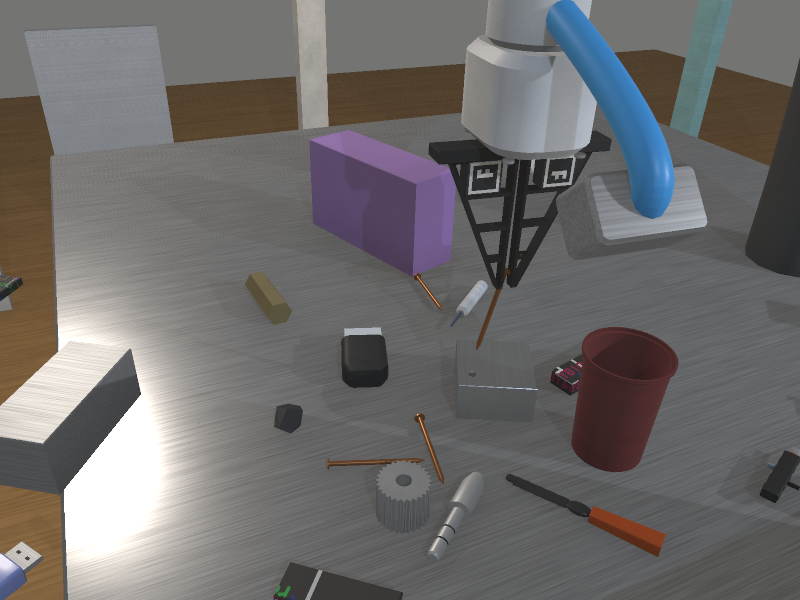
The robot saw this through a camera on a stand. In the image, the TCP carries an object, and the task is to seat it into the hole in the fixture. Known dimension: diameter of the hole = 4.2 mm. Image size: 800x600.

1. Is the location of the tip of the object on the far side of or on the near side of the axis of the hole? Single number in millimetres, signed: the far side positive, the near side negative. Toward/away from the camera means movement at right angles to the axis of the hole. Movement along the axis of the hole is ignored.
-1
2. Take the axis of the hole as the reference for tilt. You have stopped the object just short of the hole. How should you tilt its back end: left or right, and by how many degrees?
Left, 12.2°
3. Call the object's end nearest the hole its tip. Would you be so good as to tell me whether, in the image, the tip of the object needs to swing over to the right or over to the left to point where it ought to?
It needs to swing 12.2° over to the right.
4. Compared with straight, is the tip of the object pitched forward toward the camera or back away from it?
The tip is pitched forward toward the camera.
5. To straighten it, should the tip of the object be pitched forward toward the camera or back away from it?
The tip should be pitched back away from the camera.
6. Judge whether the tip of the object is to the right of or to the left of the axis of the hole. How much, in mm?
1 mm right
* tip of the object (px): [476, 349]
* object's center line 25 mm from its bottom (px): [490, 311]
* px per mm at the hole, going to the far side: 1.1
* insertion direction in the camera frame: [-0.03, 0.85, 0.52]
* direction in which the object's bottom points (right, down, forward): [-0.24, 0.85, 0.47]
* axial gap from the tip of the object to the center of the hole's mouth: 18 mm
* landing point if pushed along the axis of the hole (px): [473, 375]
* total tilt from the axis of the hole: 12.9°
